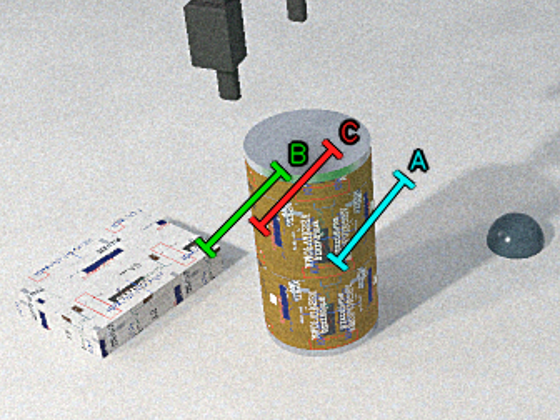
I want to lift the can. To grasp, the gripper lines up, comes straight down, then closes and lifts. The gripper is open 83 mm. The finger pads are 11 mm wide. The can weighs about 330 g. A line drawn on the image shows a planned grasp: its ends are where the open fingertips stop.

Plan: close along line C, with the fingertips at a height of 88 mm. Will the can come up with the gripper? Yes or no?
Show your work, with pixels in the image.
Open fingertips: [259, 226] and [332, 149]
Way in: clear.
The fingers overlap it by 34 mm from their tips.
Width at the pads: 63 mm
Once gripped, the pads press on it about 5° from head-on.
Weight: about 330 g
Center of mass: [315, 235], 11 mm horizontally from the middle of where it's gripped
The pads can hold that.
Answer: Yes
